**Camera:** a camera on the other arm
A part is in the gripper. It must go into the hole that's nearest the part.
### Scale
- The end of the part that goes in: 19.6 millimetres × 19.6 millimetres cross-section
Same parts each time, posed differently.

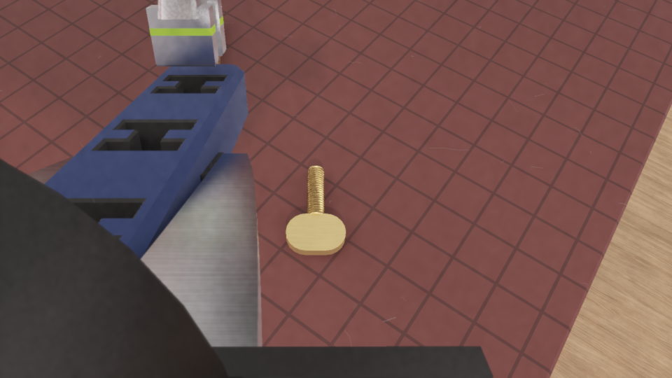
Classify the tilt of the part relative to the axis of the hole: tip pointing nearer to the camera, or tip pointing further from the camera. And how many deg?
Further, 1 degree
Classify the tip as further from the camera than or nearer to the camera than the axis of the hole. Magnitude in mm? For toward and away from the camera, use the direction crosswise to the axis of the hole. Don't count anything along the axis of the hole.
Further, 6.2 mm
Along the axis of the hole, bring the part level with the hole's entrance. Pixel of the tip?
[195, 78]

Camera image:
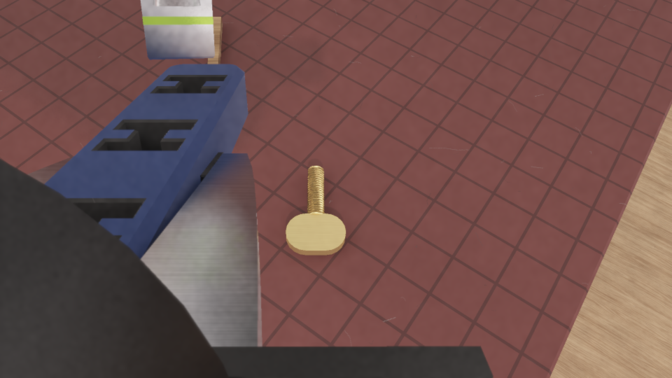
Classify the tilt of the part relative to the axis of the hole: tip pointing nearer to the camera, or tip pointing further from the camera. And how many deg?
Further, 1 degree
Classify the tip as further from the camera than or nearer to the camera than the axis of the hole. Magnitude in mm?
Nearer, 6.5 mm
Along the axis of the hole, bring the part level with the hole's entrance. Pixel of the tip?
[185, 89]

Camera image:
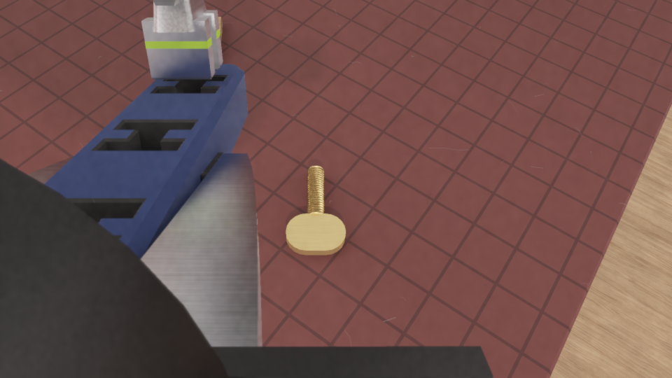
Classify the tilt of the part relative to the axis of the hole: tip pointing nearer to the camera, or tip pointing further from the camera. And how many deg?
0 degrees
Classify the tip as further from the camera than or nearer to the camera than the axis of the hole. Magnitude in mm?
Further, 2.7 mm
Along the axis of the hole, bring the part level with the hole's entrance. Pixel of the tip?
[190, 81]

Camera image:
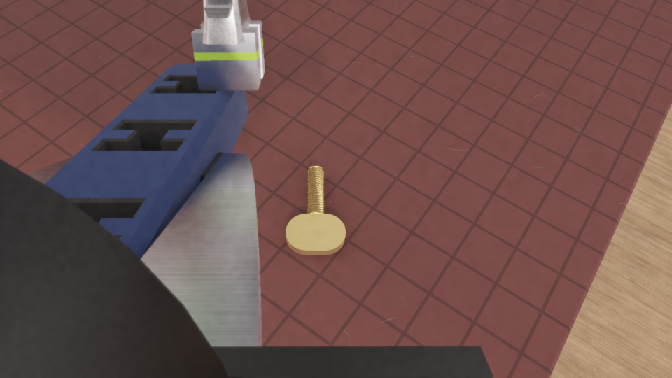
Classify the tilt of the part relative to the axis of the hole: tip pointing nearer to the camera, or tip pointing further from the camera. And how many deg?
0 degrees
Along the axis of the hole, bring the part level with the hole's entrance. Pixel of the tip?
[233, 82]
